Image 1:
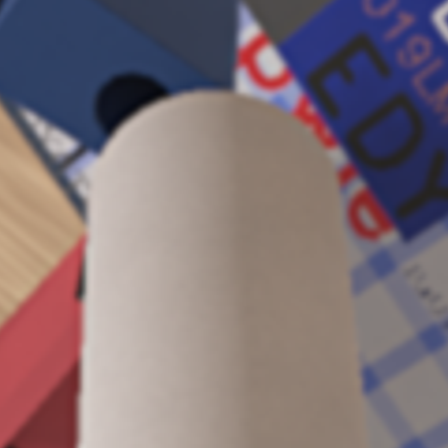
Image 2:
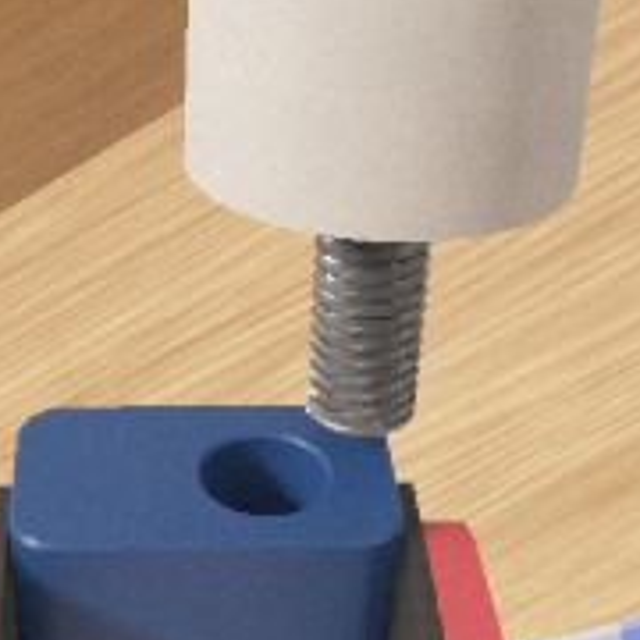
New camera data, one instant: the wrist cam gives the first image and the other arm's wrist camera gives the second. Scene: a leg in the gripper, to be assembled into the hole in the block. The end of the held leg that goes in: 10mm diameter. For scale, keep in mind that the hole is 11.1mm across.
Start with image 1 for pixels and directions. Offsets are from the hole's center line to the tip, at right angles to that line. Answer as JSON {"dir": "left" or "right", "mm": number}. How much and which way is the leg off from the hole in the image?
{"dir": "right", "mm": 11}
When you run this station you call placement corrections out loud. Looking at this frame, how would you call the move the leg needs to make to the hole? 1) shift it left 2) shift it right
1
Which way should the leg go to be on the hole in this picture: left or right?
left
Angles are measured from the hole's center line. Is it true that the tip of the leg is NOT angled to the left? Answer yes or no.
no
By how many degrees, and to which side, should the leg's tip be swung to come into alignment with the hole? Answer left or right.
3 degrees, right
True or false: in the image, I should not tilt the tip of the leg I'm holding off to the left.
True
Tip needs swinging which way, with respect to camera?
Toward the camera.
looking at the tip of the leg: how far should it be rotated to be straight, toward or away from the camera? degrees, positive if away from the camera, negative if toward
-5°
